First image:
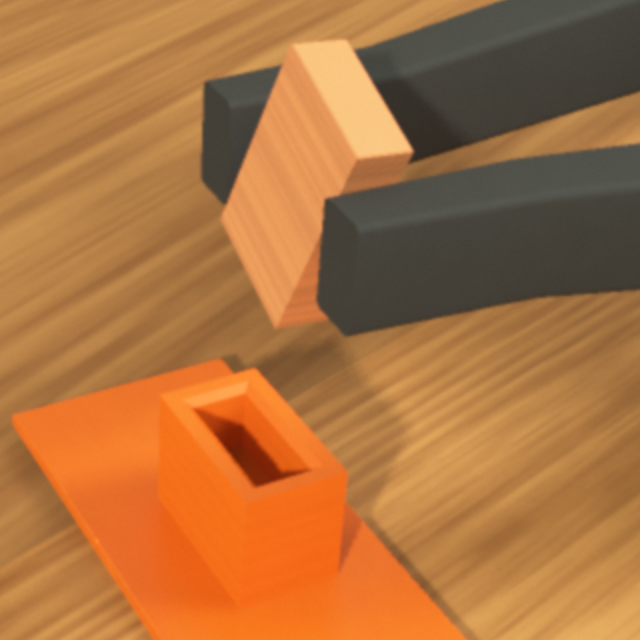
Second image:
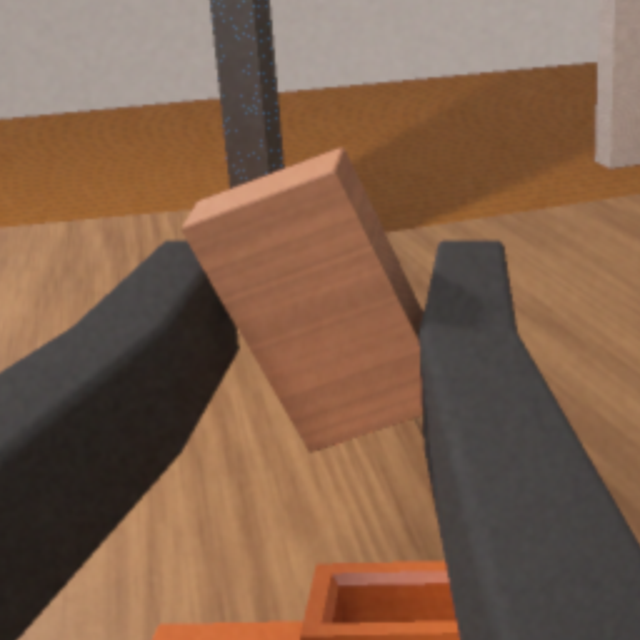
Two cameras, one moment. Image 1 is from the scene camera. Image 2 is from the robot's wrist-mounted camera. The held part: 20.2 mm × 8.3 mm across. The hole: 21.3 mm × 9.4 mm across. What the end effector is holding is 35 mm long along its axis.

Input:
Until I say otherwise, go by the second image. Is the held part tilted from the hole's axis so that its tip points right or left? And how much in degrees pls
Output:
Right, 21.4°
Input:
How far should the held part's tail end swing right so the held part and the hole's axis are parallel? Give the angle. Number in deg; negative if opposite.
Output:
+21.4
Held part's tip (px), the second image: [382, 413]
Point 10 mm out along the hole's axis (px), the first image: [253, 379]
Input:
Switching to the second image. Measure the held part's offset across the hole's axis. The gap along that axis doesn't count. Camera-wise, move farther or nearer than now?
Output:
Farther
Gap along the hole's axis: 30 mm
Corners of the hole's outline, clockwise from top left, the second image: [338, 578], [482, 575], [482, 614], [331, 618]
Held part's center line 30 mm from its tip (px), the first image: [339, 123]
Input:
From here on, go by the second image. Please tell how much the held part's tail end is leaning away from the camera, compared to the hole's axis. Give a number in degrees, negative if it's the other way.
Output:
-2.3
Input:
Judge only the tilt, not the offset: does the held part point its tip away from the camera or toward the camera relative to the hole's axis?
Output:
Away
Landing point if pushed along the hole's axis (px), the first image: [262, 438]
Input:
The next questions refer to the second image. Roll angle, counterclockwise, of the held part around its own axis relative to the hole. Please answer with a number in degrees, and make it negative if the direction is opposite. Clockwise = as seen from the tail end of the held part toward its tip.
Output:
-2.0
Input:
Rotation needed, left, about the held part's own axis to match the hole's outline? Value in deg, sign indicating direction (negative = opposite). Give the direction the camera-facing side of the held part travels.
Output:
-2.0
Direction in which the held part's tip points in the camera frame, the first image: [-0.25, 0.62, 0.75]
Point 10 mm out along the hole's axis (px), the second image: [405, 538]
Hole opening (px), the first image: [250, 432]
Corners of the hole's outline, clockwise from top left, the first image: [192, 402], [245, 387], [312, 464], [257, 481]
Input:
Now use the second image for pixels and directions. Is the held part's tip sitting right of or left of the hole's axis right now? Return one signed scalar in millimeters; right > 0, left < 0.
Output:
-2
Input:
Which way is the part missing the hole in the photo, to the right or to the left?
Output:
It's missing it to the left.
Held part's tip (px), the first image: [272, 270]
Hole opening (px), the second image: [408, 596]
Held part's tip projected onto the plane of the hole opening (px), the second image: [393, 600]
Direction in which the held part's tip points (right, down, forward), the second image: [0.36, 0.82, 0.45]
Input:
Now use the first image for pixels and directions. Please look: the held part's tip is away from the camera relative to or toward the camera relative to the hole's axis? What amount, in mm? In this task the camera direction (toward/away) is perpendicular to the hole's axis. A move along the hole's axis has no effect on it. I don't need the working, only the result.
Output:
Toward, 1 mm
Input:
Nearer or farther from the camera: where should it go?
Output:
farther
